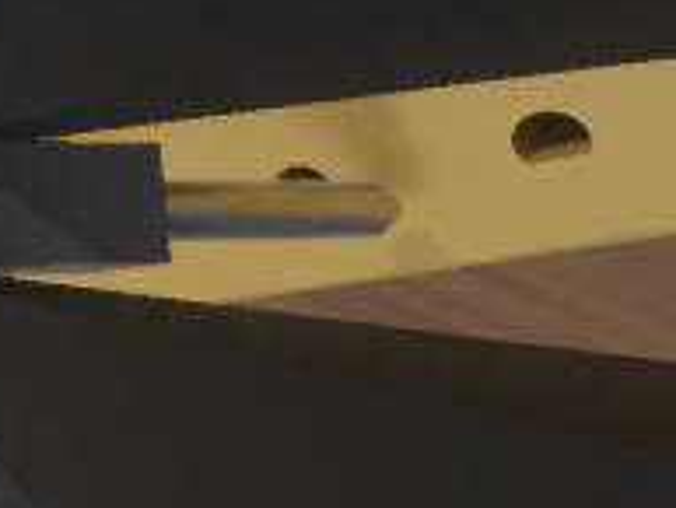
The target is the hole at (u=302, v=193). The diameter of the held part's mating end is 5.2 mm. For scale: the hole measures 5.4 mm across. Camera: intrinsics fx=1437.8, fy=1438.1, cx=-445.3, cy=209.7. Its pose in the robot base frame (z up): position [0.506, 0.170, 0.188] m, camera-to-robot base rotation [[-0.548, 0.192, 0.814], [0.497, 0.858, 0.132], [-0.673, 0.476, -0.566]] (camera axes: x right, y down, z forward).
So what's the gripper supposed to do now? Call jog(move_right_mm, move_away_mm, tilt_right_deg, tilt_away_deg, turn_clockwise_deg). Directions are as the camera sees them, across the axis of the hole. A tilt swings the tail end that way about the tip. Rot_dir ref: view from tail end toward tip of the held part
jog(-7.0, 5.8, 34, 9, 0)
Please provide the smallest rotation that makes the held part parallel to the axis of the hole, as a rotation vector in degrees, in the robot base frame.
[-31, -15, 0]
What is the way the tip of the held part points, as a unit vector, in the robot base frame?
[-0.24, 0.51, -0.82]
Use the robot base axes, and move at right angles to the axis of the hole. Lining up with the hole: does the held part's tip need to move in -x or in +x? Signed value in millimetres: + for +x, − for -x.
8.9
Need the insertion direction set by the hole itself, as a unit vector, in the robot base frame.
[0.00, 0.00, -1.00]
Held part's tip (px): [393, 210]
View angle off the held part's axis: 40°
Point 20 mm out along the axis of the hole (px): [216, 300]
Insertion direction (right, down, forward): [0.67, -0.48, 0.57]
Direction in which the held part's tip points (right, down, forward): [0.94, 0.00, 0.33]
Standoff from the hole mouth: 3.5 mm
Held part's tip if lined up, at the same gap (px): [288, 211]
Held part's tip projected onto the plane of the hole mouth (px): [406, 192]
